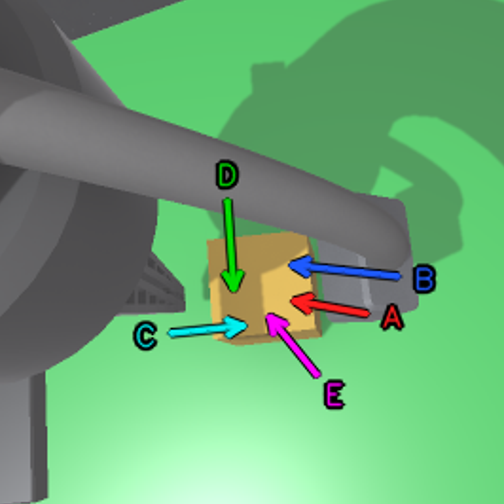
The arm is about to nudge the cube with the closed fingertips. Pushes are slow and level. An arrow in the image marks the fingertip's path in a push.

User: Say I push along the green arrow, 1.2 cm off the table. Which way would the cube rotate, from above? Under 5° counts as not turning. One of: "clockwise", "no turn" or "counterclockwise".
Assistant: counterclockwise
